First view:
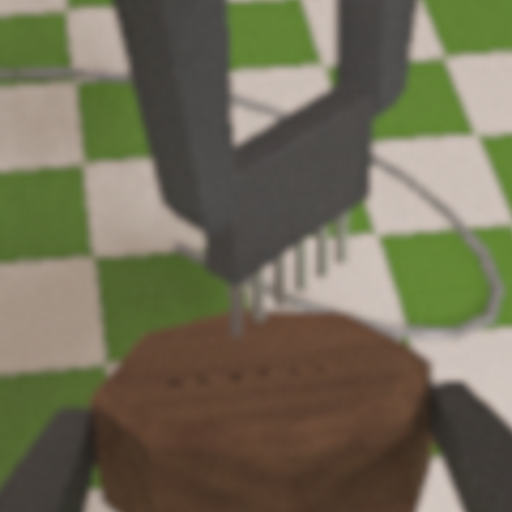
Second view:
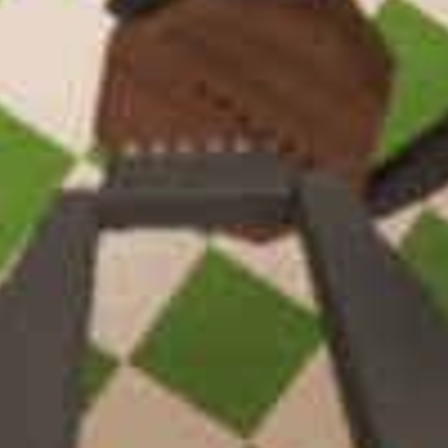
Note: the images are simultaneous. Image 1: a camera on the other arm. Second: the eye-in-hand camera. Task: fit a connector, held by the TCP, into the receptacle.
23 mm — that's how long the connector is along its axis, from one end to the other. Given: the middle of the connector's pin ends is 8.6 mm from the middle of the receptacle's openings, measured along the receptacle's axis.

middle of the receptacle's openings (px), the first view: (249, 374)
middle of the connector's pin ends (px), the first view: (290, 296)
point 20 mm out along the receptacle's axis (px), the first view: (238, 209)
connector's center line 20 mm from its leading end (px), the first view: (290, 150)
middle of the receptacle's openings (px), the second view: (254, 126)
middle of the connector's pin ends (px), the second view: (200, 145)
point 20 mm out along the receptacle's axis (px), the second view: (222, 216)
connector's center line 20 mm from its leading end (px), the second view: (195, 202)
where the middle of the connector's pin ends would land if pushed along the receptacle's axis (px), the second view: (215, 109)
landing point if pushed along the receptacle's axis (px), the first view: (294, 365)

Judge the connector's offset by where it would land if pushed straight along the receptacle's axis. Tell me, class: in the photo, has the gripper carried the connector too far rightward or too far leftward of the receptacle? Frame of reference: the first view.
It has carried it too far rightward.

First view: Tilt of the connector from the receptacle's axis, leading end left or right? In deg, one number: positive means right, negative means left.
-2

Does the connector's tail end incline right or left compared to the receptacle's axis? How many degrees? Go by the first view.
right, 2°

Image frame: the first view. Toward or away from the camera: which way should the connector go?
Toward the camera

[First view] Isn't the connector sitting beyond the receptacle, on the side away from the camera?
Yes

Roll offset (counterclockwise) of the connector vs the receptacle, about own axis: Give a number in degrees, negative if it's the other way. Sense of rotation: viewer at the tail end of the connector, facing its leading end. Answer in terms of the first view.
38

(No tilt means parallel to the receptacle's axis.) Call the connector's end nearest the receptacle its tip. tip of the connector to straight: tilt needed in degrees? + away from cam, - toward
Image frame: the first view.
-19°

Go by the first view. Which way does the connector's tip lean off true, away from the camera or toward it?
Away

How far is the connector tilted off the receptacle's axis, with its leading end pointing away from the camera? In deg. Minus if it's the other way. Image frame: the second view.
18

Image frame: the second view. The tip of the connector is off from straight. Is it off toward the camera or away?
away

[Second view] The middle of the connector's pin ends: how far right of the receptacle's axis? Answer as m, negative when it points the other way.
-0.0056

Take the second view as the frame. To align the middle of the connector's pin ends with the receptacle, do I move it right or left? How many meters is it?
right, 0.0056 m
